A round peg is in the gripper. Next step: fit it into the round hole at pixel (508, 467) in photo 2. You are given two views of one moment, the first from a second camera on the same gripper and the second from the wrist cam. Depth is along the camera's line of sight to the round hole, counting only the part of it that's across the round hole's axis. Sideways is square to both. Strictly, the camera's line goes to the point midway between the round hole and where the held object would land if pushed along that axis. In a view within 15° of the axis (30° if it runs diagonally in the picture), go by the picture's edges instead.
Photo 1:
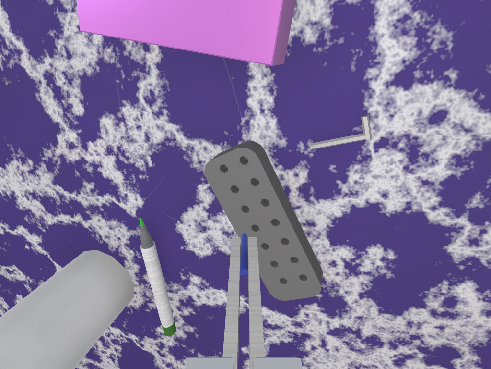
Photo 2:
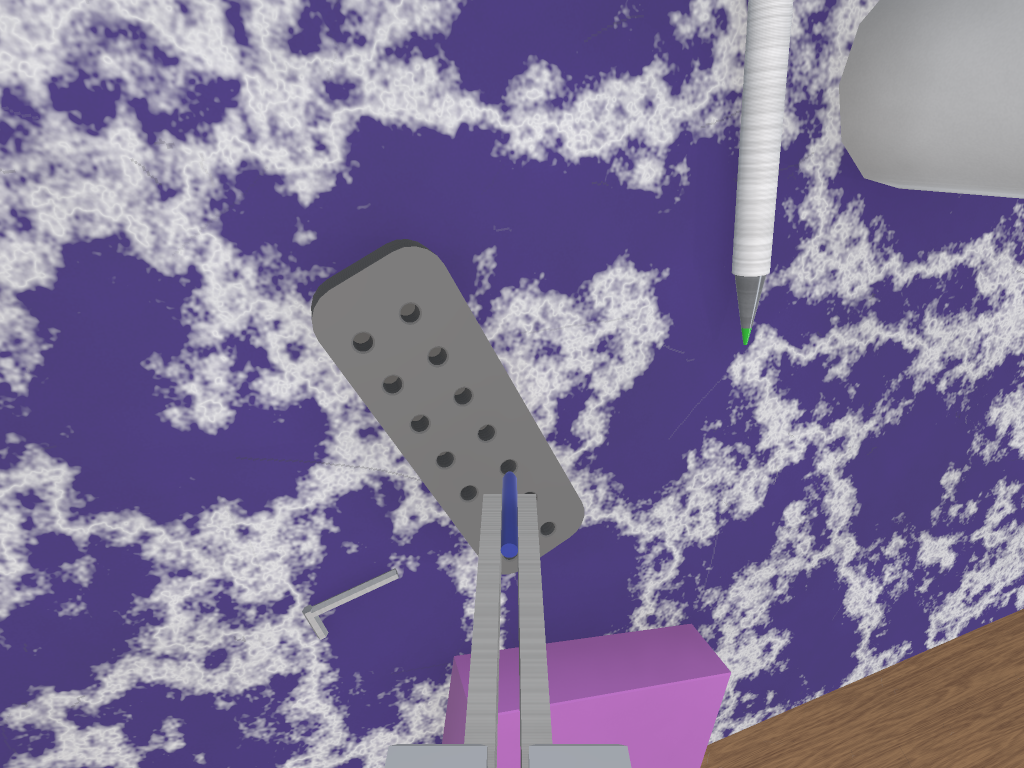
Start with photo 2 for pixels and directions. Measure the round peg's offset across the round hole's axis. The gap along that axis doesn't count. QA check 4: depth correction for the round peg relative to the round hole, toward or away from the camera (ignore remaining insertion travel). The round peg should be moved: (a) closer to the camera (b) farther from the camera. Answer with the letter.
b
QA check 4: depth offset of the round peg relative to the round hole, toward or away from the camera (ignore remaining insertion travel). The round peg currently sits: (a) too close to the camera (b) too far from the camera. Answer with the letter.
a
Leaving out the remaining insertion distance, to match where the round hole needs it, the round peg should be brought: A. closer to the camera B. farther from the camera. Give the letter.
B
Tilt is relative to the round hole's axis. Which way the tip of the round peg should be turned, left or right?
It should be turned to the left.
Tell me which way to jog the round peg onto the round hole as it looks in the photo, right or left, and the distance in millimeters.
Right, 1 millimeter
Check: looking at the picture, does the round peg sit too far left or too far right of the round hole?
Too far left
